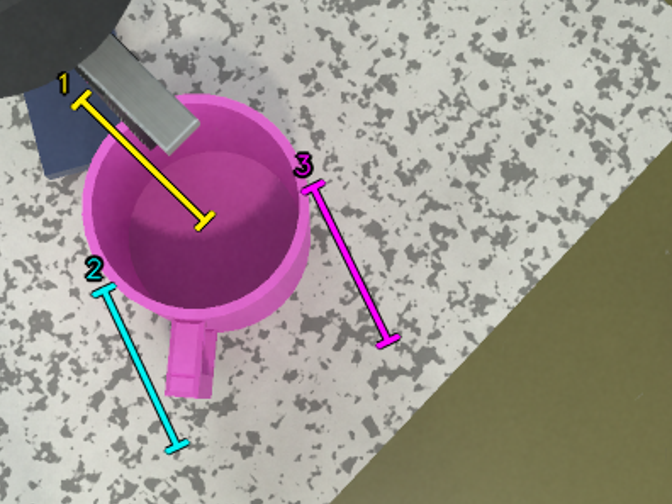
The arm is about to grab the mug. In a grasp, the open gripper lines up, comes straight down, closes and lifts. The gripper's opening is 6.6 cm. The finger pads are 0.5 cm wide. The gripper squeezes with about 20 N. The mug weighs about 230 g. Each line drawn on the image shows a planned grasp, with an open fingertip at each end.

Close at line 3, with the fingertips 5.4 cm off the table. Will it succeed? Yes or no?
No
